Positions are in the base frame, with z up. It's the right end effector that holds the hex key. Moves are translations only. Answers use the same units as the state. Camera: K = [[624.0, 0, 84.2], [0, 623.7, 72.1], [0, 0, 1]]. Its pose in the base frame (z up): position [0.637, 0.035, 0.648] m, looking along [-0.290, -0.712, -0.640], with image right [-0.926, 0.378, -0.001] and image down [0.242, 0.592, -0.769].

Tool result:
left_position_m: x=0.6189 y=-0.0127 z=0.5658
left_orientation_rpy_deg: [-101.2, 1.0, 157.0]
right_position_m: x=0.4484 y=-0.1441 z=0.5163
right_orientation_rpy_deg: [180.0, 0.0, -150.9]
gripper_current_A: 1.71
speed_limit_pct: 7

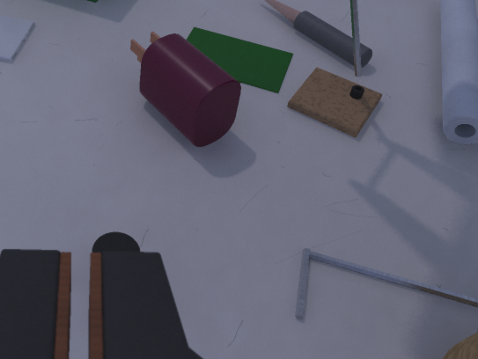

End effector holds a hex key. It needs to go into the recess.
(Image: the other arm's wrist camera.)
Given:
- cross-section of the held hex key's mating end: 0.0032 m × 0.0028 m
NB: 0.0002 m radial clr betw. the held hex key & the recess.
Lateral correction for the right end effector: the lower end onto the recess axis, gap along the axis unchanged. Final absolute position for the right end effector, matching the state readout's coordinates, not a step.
x=0.4474 y=-0.1422 z=0.5163
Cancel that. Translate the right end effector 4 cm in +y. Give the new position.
x=0.4484 y=-0.1041 z=0.5163
